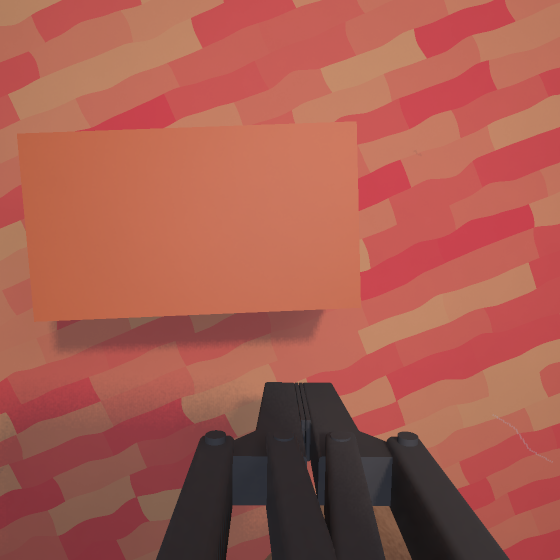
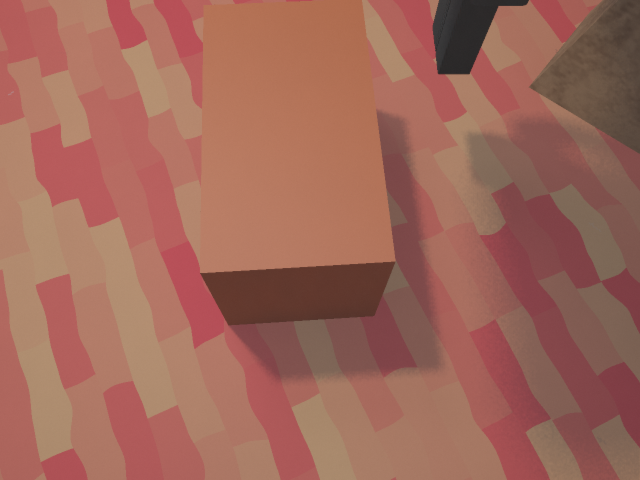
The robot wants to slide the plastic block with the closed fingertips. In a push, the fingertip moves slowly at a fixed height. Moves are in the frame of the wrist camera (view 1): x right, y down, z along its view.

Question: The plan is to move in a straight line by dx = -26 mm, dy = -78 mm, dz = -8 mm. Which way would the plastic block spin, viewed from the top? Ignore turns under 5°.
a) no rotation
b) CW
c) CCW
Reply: c

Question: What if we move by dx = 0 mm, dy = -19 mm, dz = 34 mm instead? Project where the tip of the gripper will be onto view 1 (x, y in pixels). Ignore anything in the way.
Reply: [294, 329]

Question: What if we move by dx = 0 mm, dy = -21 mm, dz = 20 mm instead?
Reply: [296, 326]

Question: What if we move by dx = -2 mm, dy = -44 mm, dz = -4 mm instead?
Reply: [293, 263]

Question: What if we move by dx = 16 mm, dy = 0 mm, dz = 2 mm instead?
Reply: [345, 397]

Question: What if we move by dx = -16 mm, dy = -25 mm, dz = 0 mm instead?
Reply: [248, 320]

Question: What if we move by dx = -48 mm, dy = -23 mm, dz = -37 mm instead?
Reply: [109, 345]
